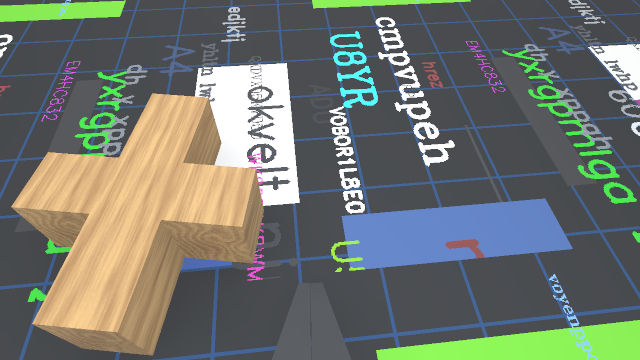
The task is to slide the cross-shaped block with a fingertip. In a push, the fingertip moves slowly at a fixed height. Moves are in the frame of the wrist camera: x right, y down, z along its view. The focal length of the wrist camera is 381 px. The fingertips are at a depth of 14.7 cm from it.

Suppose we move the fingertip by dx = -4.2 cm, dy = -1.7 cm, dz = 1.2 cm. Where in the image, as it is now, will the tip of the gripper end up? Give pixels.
[210, 247]

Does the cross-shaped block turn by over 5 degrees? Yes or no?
Yes
